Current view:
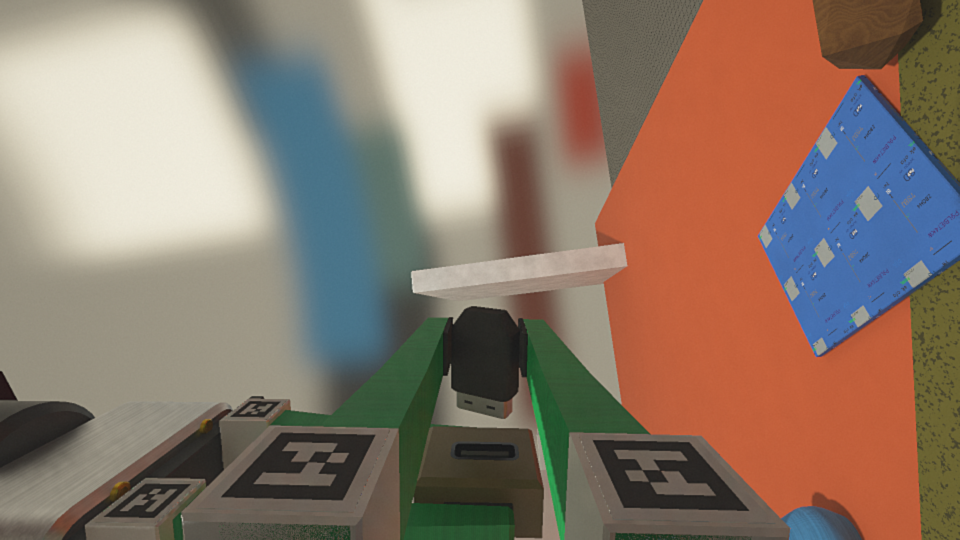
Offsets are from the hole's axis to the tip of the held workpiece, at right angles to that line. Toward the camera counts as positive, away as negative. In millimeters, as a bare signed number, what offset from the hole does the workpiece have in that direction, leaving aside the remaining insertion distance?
-10.9
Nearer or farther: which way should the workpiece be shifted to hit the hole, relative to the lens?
Nearer
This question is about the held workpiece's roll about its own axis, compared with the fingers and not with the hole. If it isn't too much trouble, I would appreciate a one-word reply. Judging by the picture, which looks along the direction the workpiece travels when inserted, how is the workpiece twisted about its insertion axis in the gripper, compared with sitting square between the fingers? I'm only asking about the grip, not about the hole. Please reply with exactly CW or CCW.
CW
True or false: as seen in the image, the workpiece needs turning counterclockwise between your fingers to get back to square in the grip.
True
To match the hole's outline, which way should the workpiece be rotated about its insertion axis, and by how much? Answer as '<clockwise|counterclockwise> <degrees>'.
counterclockwise 25
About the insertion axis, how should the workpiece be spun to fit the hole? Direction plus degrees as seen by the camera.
CCW 25°
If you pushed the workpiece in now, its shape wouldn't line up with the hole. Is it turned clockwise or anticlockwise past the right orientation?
It's turned clockwise past it.
